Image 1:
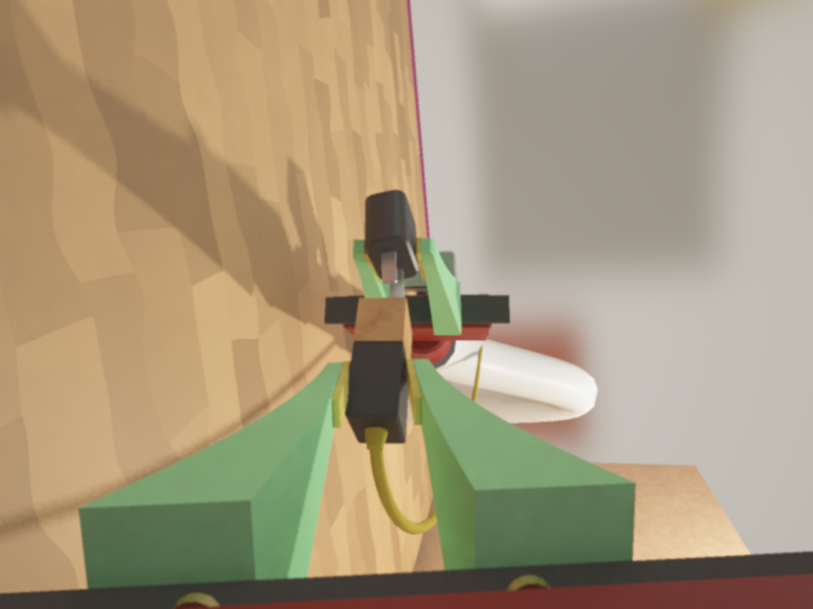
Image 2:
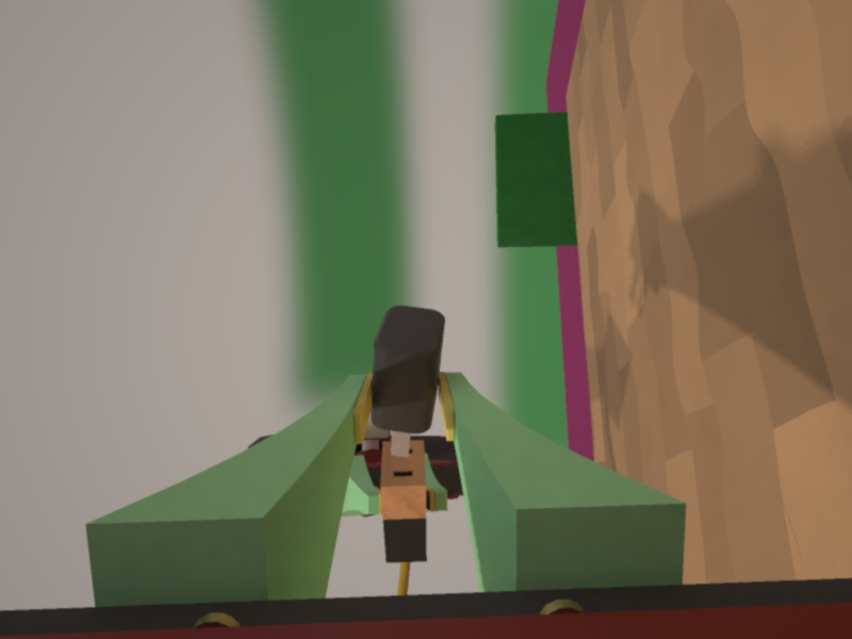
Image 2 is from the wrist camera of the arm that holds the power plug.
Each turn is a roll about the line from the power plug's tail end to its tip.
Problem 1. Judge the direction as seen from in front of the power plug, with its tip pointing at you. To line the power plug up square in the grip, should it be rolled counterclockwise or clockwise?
clockwise

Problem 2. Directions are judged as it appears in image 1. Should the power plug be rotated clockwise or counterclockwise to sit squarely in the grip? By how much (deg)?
9° clockwise
